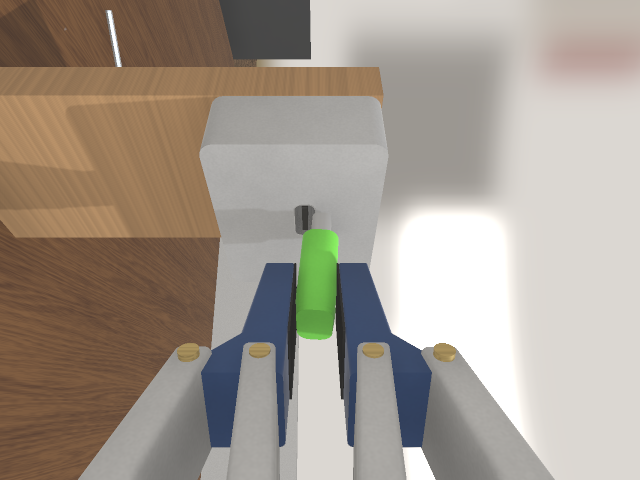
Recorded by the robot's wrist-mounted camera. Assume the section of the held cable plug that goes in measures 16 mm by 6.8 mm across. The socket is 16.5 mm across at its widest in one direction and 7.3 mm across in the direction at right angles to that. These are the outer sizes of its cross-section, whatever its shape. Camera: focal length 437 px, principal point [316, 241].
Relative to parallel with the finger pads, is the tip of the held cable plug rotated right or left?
Right

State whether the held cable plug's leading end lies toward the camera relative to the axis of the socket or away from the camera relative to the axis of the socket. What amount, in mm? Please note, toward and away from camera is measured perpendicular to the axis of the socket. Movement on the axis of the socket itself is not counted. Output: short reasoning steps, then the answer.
Tip at [321, 227], socket at [304, 220]
Gap along the axis ≈ 1.8 mm
Pushed straight in, it lands at [321, 223]
Its miss has a component of 3.0 px away from the camera
Scale that way ≈ 1.78 px/mm
Offset = 3.0 / 1.78 = 1.7 mm
=> 1.7 mm away

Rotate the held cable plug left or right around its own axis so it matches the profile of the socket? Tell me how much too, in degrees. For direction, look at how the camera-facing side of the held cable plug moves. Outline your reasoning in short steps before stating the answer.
Across its tip, its midline runs from [312, 227] to [331, 228]
Matched to the socket, that would run from [312, 227] to [331, 228]
So it's rolled about 0°
=> 0 deg

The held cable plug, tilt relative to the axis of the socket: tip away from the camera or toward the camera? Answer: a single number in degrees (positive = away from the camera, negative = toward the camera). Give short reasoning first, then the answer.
If it were straight, the held cable plug would be seen about 50° from end-on
It's seen about 47° from end-on
Its back end leans 50 - 47 = 3° toward the camera, so its tip points away from the camera
=> 3

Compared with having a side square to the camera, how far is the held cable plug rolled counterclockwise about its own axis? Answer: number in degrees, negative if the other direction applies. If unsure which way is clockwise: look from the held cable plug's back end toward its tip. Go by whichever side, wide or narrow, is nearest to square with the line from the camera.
2

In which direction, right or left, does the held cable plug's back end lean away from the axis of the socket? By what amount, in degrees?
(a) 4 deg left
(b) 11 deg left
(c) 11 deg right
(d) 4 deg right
a

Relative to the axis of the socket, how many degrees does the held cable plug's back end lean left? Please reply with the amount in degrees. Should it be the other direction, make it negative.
4

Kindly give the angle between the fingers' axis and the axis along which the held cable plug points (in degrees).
25

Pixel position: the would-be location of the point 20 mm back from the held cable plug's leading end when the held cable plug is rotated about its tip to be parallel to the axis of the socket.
[322, 272]
